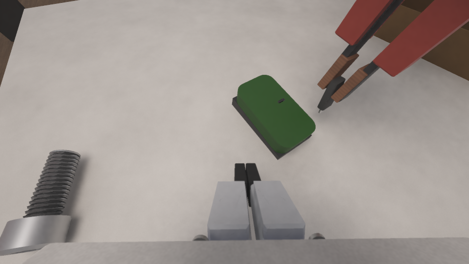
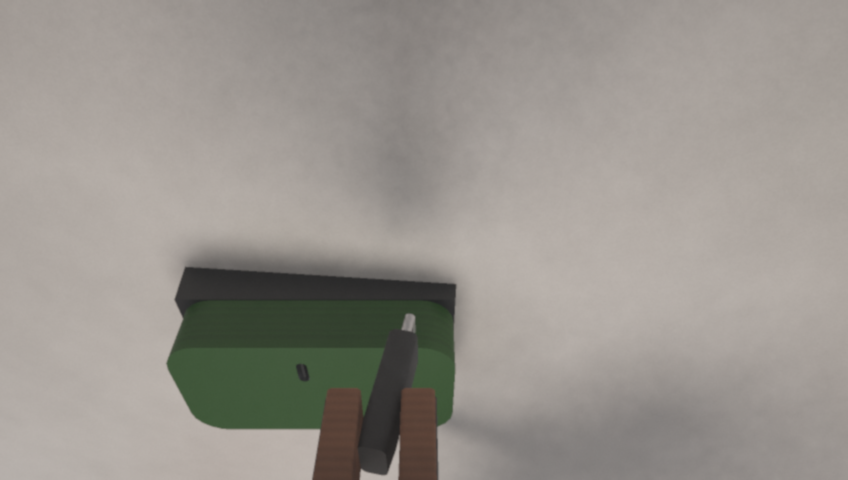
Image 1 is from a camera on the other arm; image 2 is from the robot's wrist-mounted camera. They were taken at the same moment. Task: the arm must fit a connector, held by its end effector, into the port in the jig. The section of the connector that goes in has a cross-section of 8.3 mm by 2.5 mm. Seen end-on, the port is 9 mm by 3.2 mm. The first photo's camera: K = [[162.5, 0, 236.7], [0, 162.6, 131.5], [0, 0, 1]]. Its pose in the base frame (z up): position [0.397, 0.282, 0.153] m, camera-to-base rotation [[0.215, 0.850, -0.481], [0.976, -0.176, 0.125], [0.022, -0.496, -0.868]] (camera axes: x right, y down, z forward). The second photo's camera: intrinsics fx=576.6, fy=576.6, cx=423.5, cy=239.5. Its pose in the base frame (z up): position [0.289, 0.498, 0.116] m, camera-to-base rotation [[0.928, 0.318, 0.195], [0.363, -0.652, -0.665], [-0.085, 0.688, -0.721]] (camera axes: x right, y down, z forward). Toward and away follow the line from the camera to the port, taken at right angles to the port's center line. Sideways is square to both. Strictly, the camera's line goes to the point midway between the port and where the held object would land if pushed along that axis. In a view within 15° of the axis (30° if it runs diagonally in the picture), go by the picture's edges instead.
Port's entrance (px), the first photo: (281, 100)
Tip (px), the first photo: (321, 111)
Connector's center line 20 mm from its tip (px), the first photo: (329, 95)
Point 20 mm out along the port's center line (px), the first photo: (288, 87)
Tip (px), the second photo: (410, 323)
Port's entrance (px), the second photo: (302, 372)
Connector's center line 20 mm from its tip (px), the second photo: (391, 392)
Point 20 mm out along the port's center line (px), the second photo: (291, 438)
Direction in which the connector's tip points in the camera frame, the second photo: [0.20, -0.69, 0.70]
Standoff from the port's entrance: 2 mm
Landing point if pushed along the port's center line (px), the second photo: (410, 316)
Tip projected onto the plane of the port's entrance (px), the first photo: (320, 112)
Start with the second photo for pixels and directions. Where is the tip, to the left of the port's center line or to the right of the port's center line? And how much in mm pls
Right, 27 mm
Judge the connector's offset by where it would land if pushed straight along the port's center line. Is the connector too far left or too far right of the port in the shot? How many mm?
Right, 27 mm
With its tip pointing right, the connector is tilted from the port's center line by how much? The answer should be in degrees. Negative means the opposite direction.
11
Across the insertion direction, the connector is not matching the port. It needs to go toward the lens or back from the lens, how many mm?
Back from the lens, 29 mm.
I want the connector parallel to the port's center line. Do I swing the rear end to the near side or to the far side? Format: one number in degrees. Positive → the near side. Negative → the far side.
3
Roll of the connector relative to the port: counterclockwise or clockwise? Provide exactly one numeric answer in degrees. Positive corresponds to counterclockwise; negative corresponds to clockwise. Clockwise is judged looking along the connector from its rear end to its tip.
0
